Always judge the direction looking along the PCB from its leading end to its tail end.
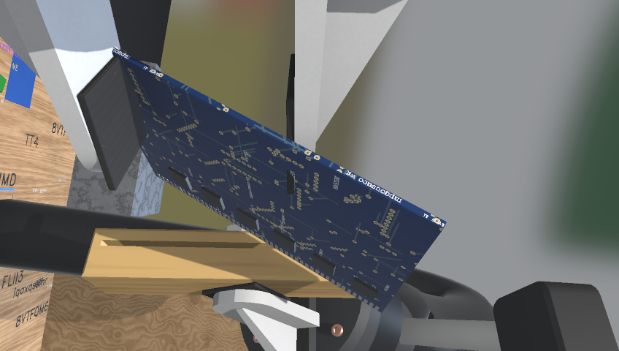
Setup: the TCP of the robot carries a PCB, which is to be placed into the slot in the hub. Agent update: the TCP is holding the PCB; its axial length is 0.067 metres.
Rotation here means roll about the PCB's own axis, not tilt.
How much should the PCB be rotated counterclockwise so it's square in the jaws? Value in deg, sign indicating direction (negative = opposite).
-31
